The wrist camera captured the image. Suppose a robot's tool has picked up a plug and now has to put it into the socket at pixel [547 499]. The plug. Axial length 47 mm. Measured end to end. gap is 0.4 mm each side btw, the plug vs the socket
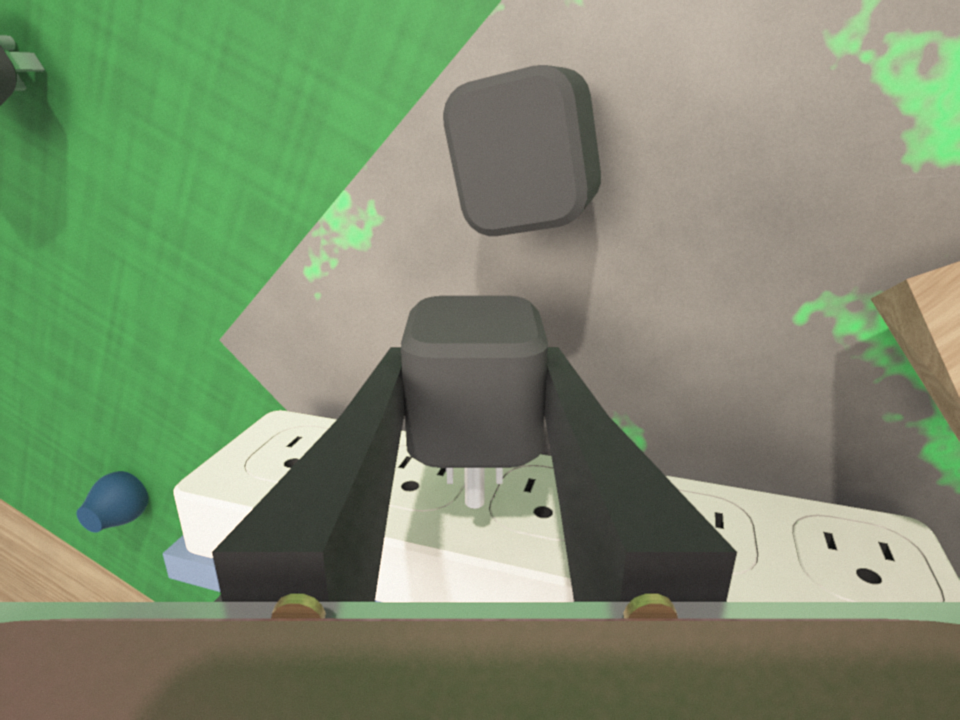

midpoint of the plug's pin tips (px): (474, 489)
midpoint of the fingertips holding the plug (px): (474, 361)

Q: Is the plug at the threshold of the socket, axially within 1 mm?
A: no
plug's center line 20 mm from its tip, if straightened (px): (474, 420)

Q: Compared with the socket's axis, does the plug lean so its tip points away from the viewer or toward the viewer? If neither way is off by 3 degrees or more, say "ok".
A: ok

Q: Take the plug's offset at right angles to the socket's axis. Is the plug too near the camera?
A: Yes

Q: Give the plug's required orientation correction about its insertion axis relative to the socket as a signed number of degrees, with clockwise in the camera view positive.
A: 18°

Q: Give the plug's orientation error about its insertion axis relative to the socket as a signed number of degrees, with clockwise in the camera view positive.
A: -18°

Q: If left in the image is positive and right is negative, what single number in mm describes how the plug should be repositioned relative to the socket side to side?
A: -20 mm

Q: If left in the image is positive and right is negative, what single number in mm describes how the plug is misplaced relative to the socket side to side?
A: +20 mm
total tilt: 0 degrees
